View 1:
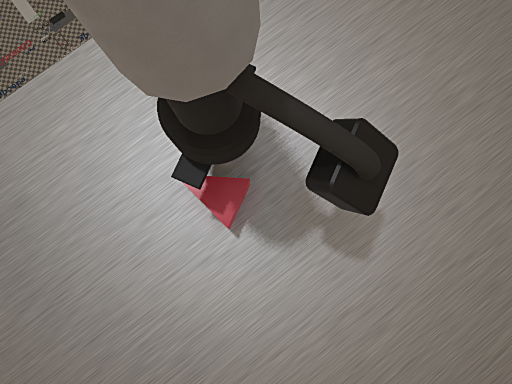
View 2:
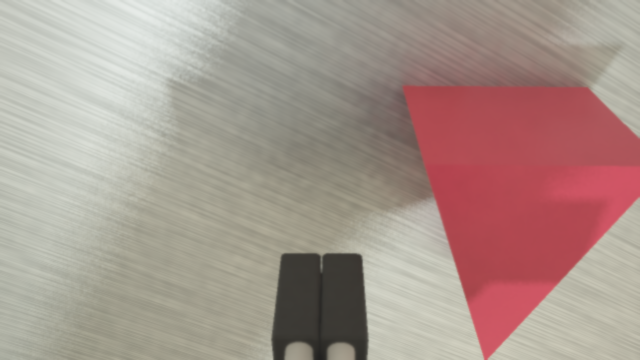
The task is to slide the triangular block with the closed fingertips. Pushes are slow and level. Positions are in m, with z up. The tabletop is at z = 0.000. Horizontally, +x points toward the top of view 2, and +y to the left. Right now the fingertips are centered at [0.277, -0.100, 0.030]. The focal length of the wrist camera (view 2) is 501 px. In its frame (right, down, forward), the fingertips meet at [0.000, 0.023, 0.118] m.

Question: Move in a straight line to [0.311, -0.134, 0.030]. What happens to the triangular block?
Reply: It slides, and turns clockwise by about 40° (seen from above).

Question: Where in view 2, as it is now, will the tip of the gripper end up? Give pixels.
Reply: [495, 157]

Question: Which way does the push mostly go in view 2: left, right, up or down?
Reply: right

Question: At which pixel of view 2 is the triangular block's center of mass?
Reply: [497, 195]
